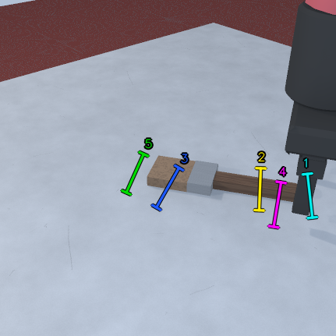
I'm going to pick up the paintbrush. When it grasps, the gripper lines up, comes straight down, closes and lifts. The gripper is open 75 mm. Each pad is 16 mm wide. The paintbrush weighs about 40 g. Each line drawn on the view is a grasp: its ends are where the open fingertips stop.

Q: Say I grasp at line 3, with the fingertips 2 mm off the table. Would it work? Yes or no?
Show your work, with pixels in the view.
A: Open fingertips: (156, 207) and (179, 167)
Way in: a finger hits the paintbrush at (172, 159).
Answer: No
